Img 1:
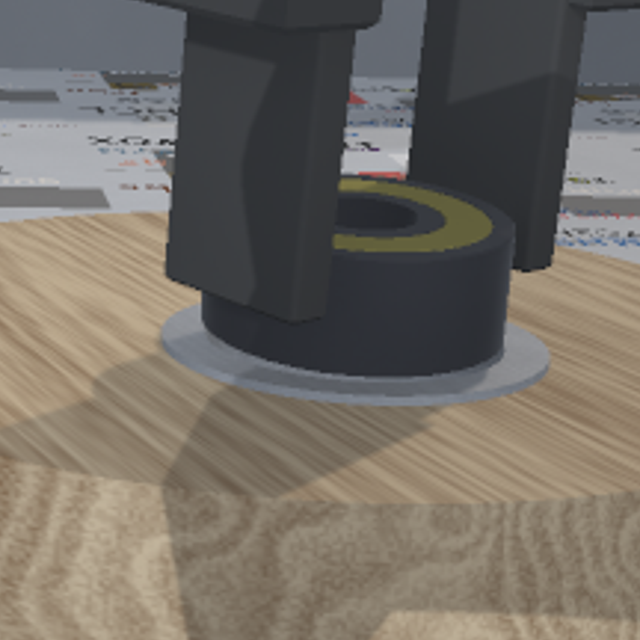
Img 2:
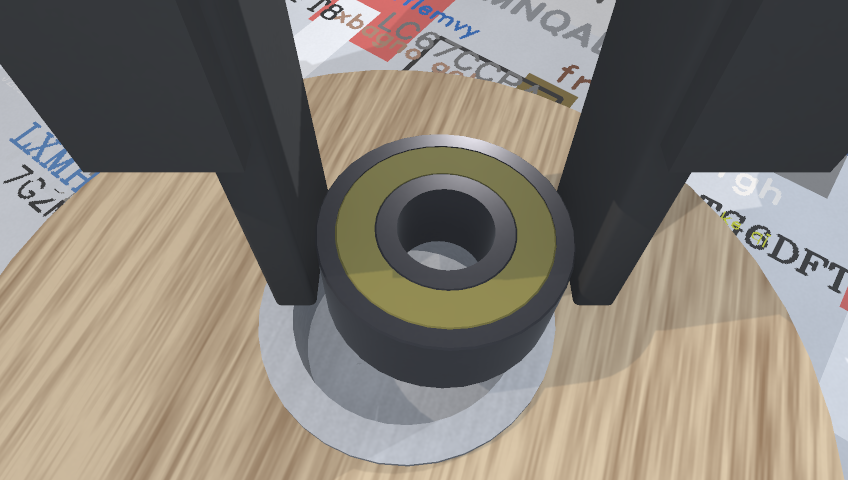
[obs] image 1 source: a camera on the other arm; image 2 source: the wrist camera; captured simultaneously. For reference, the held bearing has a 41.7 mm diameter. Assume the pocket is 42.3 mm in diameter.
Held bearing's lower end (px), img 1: [351, 323]
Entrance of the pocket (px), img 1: [354, 338]
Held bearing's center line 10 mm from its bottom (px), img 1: [357, 253]
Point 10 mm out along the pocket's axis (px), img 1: [358, 270]
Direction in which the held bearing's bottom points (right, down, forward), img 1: [-0.06, 0.96, 0.29]
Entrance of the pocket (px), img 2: [407, 308]
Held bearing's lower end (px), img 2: [439, 277]
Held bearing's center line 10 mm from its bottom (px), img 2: [443, 247]
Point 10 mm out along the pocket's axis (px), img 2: [405, 284]
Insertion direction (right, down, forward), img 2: [0.00, 0.50, 0.87]
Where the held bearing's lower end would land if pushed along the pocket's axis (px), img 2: [439, 287]
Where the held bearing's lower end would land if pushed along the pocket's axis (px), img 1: [349, 352]
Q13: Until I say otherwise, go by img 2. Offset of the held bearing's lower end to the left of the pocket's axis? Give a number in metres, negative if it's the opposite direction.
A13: -0.006
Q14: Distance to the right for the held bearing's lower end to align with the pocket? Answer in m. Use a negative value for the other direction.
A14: -0.006
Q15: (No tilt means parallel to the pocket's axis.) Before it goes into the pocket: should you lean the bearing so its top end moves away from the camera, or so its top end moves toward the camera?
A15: toward
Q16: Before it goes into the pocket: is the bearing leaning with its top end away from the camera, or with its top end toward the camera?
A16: away
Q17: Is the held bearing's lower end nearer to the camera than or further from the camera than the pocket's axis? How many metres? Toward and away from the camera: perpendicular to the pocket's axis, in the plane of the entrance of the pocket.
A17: 0.004 m further
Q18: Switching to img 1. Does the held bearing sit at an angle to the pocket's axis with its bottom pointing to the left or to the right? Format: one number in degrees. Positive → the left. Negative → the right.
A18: 1.3
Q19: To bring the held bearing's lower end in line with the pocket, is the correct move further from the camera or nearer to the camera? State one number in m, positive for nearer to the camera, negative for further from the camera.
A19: -0.007
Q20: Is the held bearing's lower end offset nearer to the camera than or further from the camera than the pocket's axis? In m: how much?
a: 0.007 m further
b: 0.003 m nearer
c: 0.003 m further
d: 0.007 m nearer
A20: d
